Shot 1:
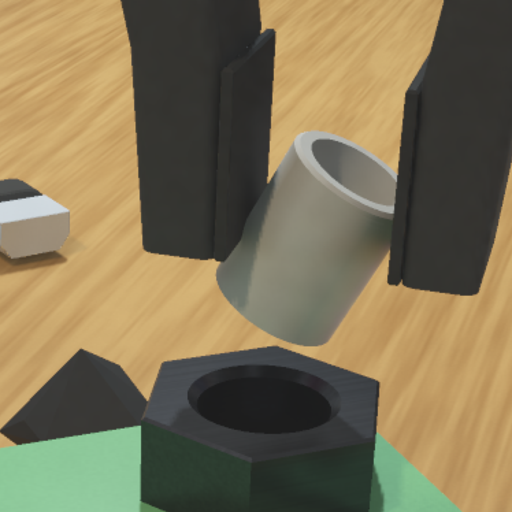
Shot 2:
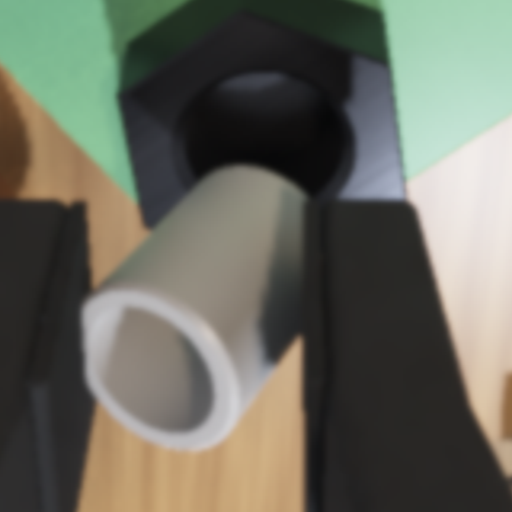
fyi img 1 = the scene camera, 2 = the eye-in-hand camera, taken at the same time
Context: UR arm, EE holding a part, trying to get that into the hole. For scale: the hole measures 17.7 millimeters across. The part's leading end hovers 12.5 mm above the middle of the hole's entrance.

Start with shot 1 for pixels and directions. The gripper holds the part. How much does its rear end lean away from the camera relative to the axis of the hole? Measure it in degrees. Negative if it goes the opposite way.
-7
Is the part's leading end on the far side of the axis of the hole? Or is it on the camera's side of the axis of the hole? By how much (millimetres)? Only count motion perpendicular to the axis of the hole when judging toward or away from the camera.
Far side, 3 mm
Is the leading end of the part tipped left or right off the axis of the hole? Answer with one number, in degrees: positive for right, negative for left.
-26
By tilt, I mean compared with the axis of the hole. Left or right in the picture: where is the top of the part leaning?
Right
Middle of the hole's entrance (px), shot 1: (264, 397)
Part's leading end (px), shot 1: (274, 301)
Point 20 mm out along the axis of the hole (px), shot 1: (272, 253)
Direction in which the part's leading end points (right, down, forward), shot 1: [-0.49, 0.70, 0.52]
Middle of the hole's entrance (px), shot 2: (264, 150)
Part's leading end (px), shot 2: (261, 242)
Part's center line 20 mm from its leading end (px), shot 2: (155, 365)
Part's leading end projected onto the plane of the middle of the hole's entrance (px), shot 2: (263, 171)
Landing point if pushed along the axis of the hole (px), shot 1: (269, 389)
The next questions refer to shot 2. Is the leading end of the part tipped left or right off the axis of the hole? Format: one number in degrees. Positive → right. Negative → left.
27
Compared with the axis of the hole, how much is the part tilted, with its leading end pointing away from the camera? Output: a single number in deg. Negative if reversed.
0
